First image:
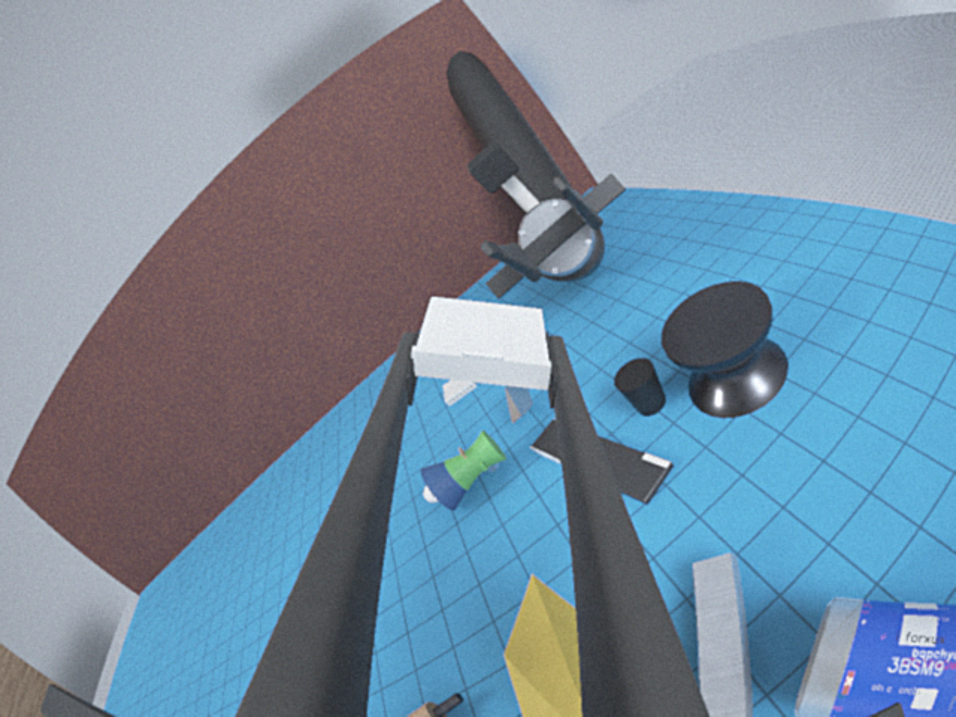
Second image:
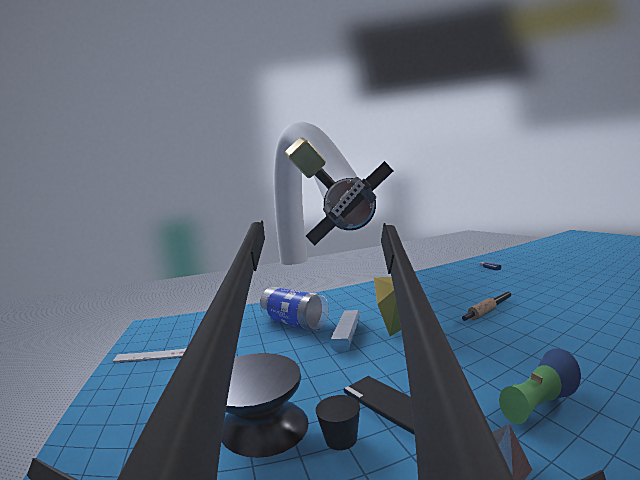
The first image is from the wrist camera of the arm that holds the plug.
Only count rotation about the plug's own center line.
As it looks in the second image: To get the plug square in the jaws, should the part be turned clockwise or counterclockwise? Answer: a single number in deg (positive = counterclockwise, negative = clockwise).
-5
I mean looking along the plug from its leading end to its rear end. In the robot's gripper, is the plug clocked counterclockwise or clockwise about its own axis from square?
counterclockwise
